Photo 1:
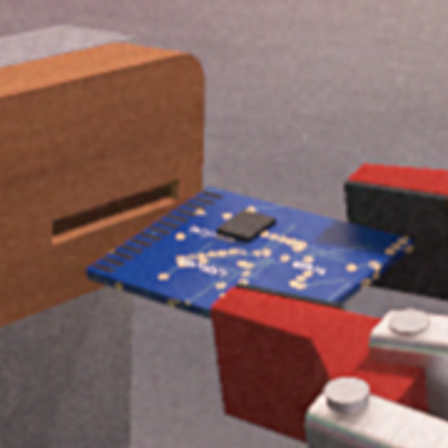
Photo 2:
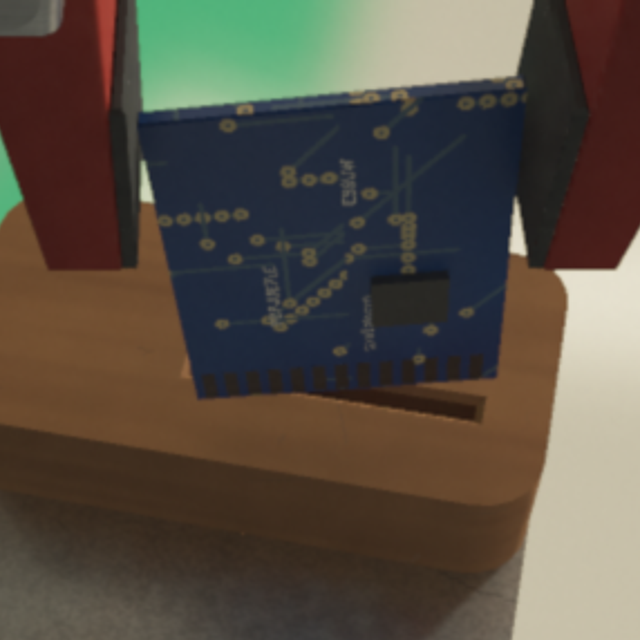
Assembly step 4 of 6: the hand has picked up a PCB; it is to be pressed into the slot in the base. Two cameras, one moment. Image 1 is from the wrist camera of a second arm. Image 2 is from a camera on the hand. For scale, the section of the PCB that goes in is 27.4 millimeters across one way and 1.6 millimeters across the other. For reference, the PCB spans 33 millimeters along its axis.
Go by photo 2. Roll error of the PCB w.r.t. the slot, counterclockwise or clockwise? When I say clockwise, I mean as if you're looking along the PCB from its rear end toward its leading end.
counterclockwise
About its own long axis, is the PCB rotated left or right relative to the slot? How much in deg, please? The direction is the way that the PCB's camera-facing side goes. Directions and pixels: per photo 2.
right, 14°
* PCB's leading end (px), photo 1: (149, 231)
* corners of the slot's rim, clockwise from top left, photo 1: (55, 224), (175, 184), (175, 197), (55, 238)
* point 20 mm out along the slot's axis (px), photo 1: (238, 238)
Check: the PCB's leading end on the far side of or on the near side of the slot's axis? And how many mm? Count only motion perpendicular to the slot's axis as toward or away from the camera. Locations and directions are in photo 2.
near side, 3 mm
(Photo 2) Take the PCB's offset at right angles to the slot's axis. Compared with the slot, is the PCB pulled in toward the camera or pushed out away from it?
Pulled in
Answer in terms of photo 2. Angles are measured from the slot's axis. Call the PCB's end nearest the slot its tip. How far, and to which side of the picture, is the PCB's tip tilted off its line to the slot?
3° to the right
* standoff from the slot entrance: 4 mm
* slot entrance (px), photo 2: (331, 386)
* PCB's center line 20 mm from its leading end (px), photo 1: (267, 265)
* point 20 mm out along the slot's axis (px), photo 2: (335, 239)
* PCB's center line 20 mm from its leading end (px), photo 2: (336, 232)
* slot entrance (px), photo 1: (118, 210)
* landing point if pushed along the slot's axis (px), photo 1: (125, 225)
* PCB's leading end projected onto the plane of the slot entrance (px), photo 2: (344, 410)
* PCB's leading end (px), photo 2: (345, 383)
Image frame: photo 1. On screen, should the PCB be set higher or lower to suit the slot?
higher
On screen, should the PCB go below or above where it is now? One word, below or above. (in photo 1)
above
